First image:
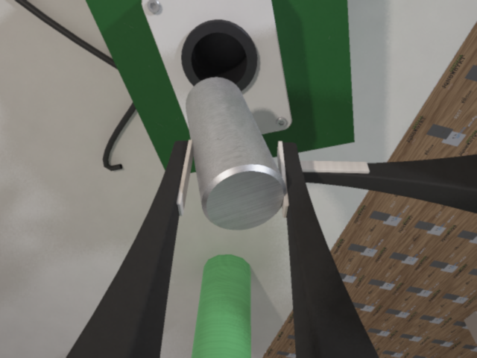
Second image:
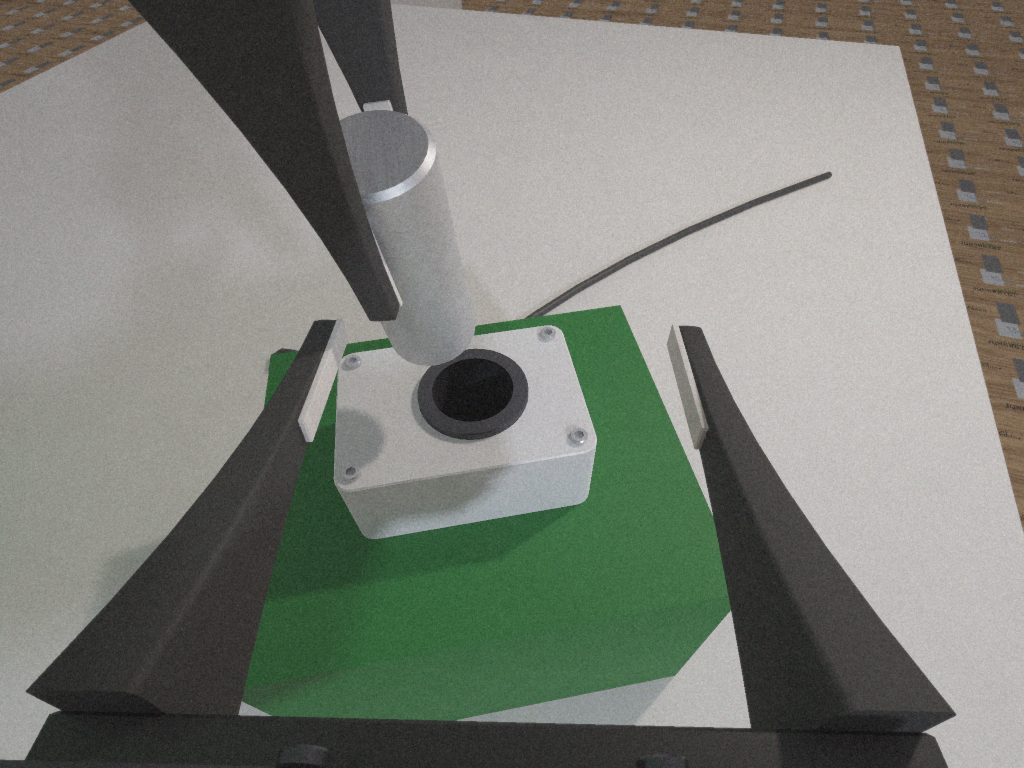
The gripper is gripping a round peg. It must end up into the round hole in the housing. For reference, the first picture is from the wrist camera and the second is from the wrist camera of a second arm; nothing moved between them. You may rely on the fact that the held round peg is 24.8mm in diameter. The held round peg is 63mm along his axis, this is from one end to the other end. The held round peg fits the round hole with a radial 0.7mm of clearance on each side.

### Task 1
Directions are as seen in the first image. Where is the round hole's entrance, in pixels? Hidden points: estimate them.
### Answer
[219, 62]

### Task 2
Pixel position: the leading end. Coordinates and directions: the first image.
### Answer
[214, 104]

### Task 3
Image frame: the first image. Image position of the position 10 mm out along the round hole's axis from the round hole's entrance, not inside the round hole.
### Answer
[217, 69]

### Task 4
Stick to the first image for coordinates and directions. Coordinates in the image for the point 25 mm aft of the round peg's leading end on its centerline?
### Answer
[224, 134]

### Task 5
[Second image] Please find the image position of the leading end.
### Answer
[433, 330]

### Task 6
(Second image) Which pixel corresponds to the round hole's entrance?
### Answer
[472, 388]

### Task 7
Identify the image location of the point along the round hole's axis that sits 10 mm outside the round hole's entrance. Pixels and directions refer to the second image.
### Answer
[470, 368]

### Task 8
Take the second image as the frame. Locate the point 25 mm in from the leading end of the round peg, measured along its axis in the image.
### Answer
[413, 275]

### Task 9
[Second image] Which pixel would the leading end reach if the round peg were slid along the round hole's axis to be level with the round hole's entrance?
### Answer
[444, 386]

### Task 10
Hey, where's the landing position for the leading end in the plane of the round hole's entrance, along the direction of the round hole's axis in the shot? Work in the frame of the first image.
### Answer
[219, 81]

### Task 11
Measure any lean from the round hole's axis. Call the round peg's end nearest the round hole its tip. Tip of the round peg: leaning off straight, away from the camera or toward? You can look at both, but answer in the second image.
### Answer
Away

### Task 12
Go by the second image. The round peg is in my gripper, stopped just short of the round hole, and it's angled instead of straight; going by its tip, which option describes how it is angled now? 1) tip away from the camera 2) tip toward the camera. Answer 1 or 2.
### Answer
1

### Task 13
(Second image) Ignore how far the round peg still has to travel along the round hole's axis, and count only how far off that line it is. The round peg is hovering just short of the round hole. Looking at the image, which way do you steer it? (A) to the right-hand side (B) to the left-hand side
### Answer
A

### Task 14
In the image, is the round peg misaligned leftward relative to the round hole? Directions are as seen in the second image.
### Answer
Yes

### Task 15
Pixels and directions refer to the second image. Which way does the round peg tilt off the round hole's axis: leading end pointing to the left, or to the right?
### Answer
Right

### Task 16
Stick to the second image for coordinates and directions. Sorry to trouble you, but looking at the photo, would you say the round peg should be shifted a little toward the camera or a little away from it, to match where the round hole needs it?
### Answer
toward

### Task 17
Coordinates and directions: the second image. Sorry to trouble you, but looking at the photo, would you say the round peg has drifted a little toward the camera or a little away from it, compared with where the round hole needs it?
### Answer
away
